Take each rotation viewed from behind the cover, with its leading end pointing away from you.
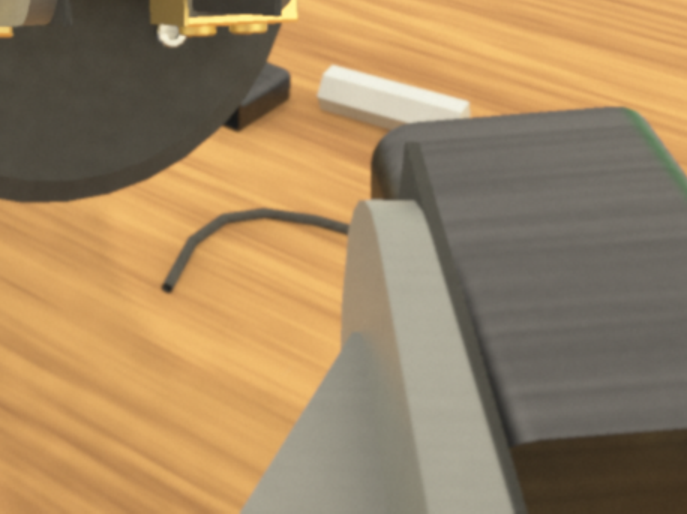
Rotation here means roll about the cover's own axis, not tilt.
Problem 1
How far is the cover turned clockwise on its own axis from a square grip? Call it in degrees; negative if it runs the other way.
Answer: -5
